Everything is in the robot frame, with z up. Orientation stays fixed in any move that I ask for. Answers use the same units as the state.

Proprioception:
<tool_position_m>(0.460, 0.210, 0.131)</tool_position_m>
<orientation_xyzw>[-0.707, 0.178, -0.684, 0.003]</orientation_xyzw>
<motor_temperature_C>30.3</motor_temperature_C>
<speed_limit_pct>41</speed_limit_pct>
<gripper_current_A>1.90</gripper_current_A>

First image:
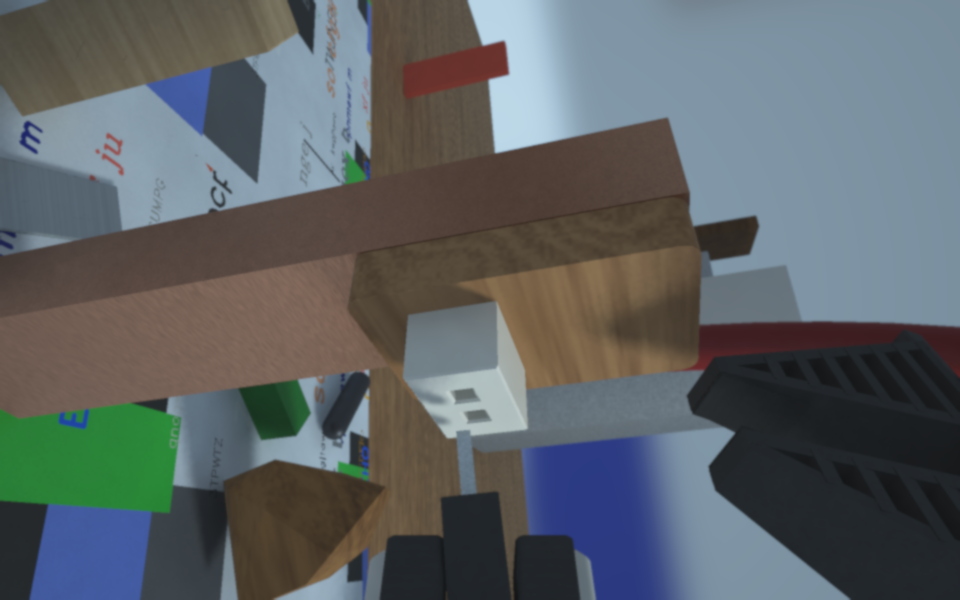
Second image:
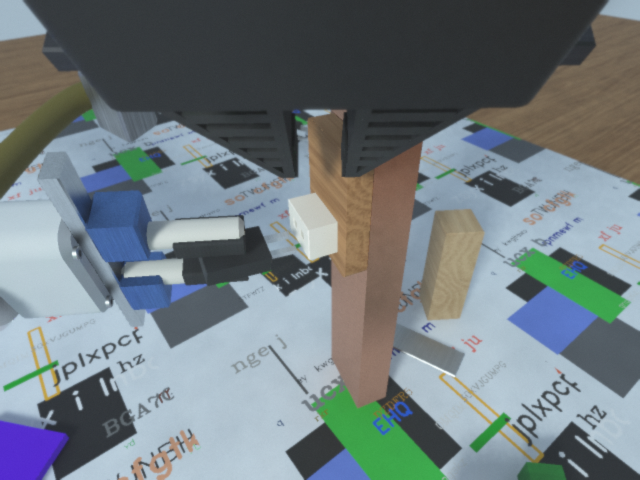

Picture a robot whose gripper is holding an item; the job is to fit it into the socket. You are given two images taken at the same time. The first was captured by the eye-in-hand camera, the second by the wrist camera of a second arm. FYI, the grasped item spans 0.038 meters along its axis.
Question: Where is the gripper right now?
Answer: (0.460, 0.210, 0.131)
